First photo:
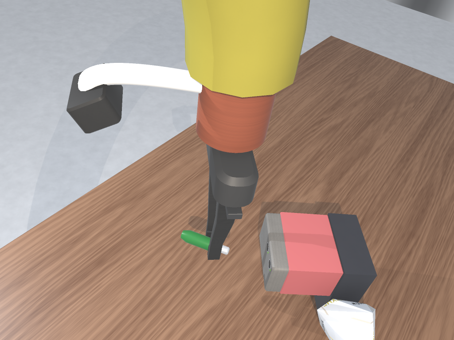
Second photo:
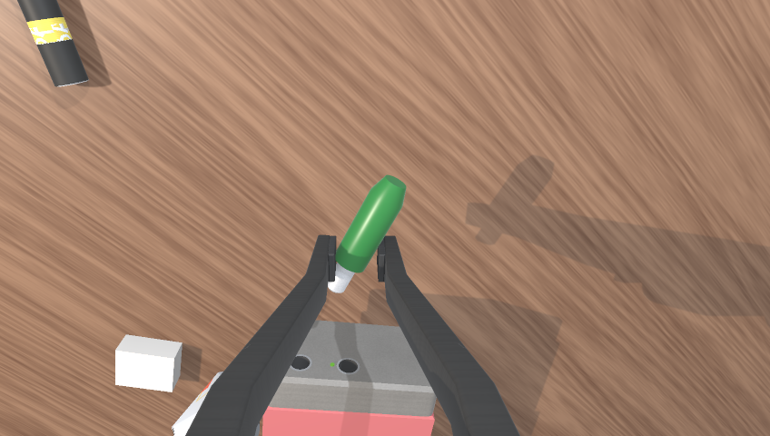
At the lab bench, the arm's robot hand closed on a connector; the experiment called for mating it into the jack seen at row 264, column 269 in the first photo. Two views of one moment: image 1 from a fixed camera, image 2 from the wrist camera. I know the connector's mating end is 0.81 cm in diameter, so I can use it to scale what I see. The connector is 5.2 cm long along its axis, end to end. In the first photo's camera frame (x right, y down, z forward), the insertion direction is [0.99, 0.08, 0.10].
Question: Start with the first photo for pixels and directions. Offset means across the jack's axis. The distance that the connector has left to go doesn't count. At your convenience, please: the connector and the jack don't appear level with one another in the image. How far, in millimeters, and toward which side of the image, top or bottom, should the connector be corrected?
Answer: Toward the bottom, 10.4 mm
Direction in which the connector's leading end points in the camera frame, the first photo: [0.94, 0.32, -0.14]
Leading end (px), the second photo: (334, 288)
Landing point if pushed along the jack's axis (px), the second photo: (325, 367)
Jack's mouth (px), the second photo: (300, 362)
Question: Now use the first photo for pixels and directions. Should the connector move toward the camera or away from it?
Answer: toward
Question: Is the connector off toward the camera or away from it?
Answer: away
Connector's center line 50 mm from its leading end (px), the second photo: (393, 185)
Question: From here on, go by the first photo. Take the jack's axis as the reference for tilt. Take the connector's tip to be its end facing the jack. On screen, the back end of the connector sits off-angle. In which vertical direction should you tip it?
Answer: Down
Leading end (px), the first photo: (228, 251)
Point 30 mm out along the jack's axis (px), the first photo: (240, 262)
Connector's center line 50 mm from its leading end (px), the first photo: (183, 234)
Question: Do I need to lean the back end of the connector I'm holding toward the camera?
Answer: Yes.
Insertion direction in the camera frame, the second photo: [-0.14, 0.90, 0.42]
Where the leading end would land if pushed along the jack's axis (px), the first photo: (268, 253)
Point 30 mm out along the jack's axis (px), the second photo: (304, 306)
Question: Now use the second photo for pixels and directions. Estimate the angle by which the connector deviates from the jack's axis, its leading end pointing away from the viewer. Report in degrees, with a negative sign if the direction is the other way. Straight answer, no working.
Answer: 2
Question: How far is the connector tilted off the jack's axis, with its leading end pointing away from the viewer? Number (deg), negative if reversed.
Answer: 2
